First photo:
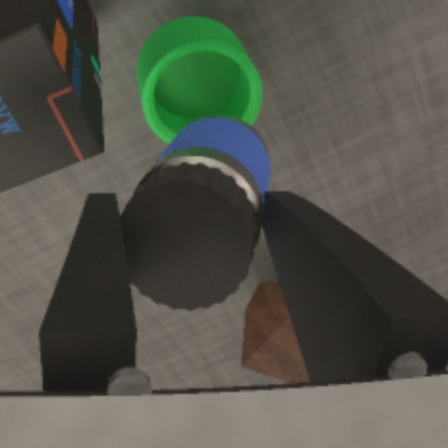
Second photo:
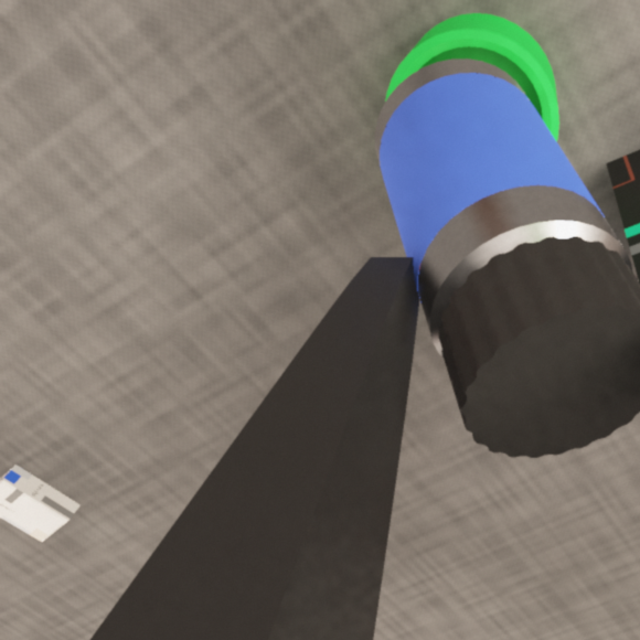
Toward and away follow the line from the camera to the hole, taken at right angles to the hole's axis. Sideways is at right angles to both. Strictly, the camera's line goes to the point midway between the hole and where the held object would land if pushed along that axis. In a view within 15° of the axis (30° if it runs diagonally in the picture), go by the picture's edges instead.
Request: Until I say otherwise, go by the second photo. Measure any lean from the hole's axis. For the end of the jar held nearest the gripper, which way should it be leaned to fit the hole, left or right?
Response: left

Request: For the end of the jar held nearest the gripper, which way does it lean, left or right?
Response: right

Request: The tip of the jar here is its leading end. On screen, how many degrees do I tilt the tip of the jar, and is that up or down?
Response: 14°, down

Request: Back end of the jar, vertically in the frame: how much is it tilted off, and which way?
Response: 14°, down

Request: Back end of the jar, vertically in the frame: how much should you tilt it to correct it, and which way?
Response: 14°, up

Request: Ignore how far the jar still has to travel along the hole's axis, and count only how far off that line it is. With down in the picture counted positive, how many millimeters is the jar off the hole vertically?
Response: -5.9 mm

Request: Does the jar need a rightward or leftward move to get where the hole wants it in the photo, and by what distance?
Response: Rightward, 0.8 mm

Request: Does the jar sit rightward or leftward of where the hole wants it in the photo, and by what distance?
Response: Leftward, 0.8 mm
